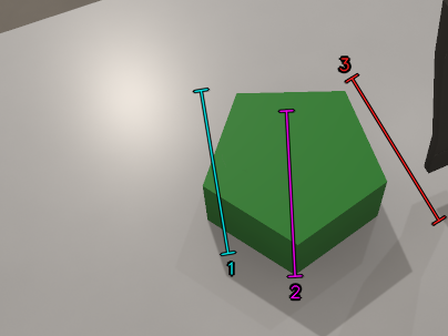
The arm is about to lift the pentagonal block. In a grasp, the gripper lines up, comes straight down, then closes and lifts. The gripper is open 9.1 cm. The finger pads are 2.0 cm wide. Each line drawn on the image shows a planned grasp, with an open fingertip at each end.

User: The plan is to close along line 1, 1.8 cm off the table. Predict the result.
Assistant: It slips out as the fingers close.
